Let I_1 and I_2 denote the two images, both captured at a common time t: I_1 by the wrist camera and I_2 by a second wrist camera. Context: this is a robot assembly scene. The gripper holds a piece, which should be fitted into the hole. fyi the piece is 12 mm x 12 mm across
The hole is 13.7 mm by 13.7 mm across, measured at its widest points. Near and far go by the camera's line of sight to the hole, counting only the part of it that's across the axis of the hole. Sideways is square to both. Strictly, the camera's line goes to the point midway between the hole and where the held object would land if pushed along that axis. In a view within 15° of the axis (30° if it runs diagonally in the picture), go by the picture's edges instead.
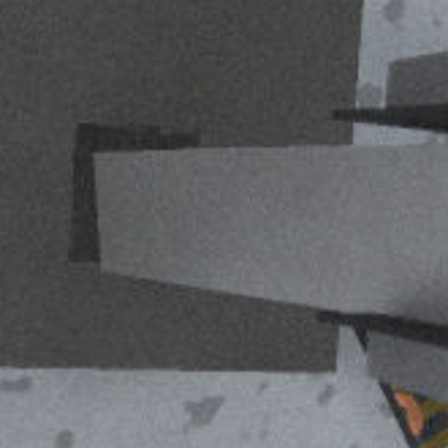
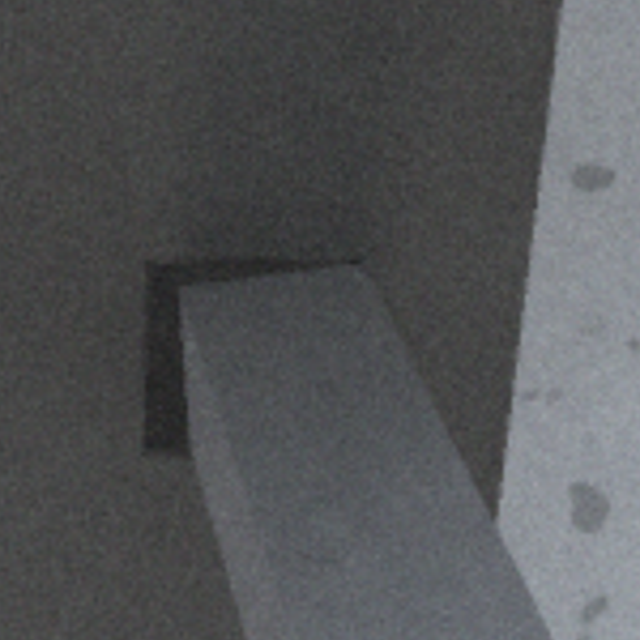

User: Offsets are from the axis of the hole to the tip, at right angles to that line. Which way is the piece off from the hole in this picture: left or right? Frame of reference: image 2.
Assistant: right
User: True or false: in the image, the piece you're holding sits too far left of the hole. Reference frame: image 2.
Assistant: False
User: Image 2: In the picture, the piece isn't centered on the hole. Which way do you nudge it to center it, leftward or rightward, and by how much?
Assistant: Leftward, 2 mm
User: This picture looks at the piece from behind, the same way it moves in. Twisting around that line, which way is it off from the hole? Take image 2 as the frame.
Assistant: Counterclockwise.
